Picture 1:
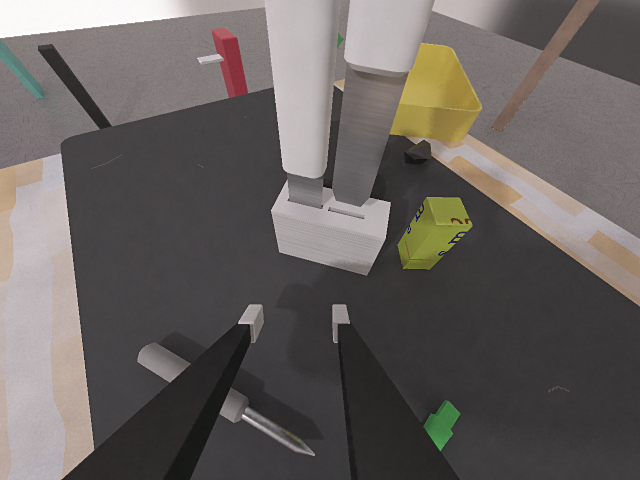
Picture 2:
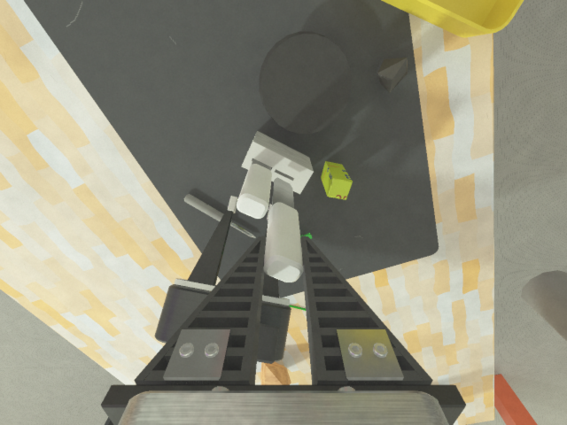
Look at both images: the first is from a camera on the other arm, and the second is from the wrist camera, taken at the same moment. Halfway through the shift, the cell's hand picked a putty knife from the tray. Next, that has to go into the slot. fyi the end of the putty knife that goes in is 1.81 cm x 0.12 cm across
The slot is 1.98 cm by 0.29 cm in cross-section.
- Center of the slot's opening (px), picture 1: [346, 213]
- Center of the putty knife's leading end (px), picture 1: [348, 203]
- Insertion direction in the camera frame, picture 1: [-0.04, 0.55, 0.83]
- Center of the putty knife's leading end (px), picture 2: [283, 180]
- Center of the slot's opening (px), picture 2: [284, 175]
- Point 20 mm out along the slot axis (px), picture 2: [284, 183]
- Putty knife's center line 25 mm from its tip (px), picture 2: [283, 192]
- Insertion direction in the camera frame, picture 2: [0.00, -0.49, 0.87]
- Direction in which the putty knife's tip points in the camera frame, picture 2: [0.00, -0.49, 0.87]
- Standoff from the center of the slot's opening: 10 mm
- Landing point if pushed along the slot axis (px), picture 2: [283, 176]
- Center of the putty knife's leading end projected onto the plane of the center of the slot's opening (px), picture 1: [345, 215]
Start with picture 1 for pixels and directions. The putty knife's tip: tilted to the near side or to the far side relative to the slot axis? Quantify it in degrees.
0°
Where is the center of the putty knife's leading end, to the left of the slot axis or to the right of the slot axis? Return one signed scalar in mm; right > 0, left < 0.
0
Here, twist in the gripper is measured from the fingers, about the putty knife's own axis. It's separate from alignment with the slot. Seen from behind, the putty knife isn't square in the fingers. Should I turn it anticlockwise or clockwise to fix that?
anticlockwise
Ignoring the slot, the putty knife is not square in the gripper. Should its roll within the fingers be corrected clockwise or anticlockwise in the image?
Anticlockwise
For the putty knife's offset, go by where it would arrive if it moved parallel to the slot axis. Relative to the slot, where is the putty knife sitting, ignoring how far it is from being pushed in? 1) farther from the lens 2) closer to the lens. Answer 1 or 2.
2
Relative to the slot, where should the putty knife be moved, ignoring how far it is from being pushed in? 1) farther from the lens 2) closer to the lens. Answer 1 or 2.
1
